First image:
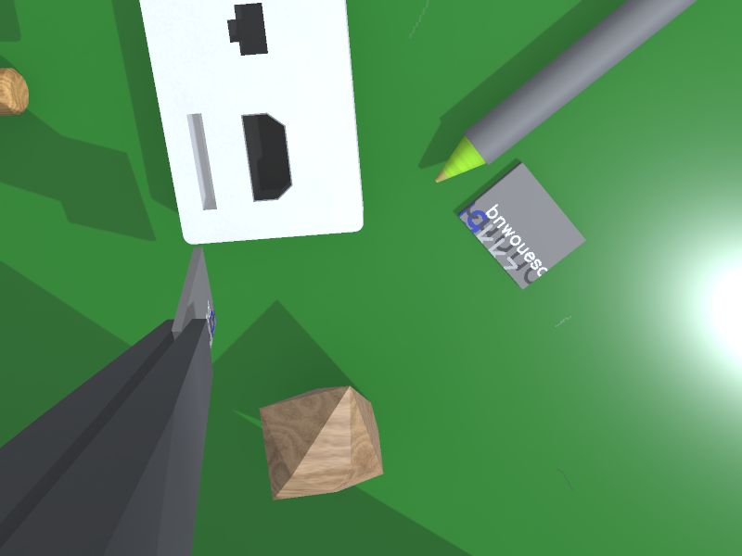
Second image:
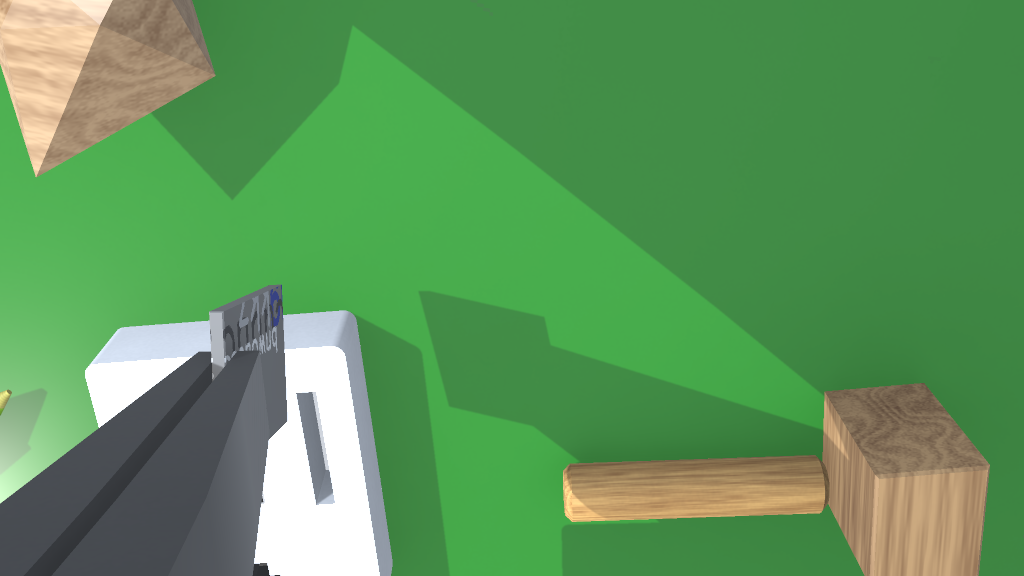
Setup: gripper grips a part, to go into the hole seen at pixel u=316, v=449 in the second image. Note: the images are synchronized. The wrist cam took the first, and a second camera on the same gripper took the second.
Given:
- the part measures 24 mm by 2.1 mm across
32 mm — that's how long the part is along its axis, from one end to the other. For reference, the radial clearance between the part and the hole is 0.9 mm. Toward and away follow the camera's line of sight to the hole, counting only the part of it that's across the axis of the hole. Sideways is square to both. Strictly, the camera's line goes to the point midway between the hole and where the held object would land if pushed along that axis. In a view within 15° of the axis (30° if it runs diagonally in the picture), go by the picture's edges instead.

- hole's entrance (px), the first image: (202, 162)
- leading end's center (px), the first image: (205, 285)
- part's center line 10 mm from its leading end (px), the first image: (200, 309)
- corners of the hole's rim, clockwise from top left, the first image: (186, 114), (201, 113), (217, 209), (203, 210)
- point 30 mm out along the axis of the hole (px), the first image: (172, 188)
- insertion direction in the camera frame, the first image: [-0.01, -0.35, 0.94]
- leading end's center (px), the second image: (279, 353)
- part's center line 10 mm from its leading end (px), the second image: (263, 364)
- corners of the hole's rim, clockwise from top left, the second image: (296, 393), (316, 391), (335, 503), (316, 504)
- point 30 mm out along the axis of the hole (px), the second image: (287, 542)
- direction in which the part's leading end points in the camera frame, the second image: [0.04, -0.12, 0.99]
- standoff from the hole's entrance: 15.4 mm
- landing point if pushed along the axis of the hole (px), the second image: (295, 316)
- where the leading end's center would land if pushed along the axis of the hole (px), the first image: (217, 265)
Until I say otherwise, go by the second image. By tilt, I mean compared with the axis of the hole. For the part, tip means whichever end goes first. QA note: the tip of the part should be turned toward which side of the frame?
Left
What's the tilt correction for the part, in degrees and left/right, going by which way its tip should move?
8° left
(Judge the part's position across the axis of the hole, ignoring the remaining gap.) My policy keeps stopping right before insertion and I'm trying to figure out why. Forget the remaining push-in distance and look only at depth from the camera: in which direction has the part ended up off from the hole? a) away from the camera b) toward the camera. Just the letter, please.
b
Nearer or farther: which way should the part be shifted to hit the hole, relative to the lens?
Farther
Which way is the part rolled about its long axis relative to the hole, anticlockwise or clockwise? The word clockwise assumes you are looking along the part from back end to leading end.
clockwise
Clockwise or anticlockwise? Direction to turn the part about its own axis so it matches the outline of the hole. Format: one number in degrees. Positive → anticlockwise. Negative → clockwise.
3
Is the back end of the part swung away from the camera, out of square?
No
